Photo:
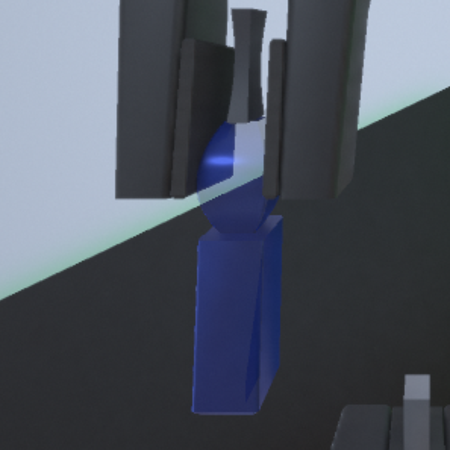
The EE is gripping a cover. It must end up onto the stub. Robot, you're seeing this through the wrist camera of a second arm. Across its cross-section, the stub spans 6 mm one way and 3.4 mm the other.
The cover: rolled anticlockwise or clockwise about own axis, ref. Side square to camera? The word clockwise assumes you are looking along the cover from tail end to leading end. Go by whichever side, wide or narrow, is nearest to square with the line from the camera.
clockwise
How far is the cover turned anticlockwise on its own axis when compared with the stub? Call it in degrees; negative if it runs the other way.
0
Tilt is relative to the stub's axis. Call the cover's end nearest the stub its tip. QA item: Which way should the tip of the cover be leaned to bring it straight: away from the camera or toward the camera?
The tip should be leaned 3° toward the camera.
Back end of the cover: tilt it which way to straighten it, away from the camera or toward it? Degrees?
Away from the camera, 3°
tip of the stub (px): x=417, y=386
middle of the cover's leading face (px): x=238, y=389
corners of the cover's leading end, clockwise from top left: x=221, y=366, x=280, y=366, x=257, y=415, x=190, y=415
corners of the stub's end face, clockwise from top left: x=405, y=375, x=429, y=375, x=429, y=398, x=403, y=398
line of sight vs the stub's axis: 63°
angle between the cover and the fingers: 5°
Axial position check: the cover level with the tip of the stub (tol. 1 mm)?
yes
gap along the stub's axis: 0.3 mm
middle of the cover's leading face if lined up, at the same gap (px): x=417, y=383
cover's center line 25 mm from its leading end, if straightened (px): x=246, y=198
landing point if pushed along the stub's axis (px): x=238, y=391
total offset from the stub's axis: 24.4 mm
